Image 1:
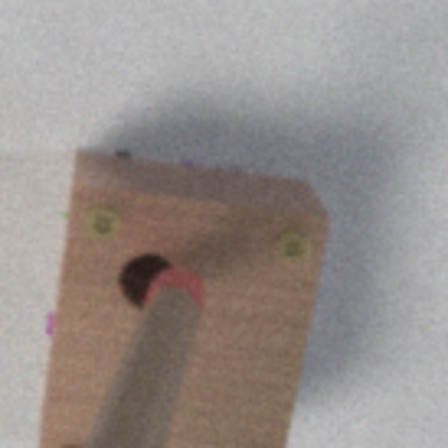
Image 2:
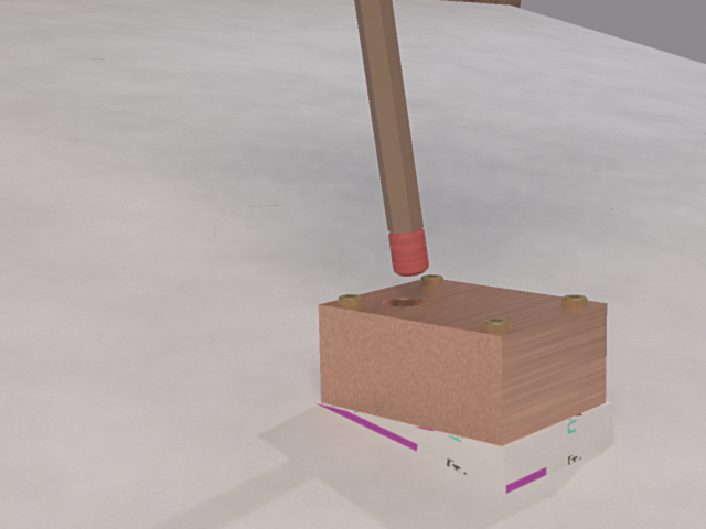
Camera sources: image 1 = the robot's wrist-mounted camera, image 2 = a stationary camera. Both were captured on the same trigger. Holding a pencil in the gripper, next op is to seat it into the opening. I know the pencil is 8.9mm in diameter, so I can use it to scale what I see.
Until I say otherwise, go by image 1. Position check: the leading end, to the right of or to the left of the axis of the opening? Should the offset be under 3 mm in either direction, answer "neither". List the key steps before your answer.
Leading end at (178, 292), opening at (149, 281)
Gap along the axis ≈ 6.6 mm
Pushed straight in, it lands at (176, 279)
Its miss has a component of 27.5 px to the right
Scale that way ≈ 6.09 px/mm
Offset = 27.5 / 6.09 = 4.5 mm
Answer: Right

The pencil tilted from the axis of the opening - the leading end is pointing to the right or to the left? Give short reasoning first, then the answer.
Leading end at (178, 292)
50 mm back along its center line: (141, 399)
If it were straight, that would be at (200, 419)
The difference has a component of 55.4 px to the left
At about 7.96 px/mm, that's 55.4 / 7.96 = 7.0 mm
Its back end leans asin(7.0 / 50) = 8° that way, so its leading end points to the right
Answer: Right
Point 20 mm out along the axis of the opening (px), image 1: (153, 323)
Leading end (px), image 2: (411, 272)
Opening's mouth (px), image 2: (403, 302)
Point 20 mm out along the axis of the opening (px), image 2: (402, 220)
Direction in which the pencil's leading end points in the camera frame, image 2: [0.15, 0.95, 0.27]
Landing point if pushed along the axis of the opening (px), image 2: (412, 298)
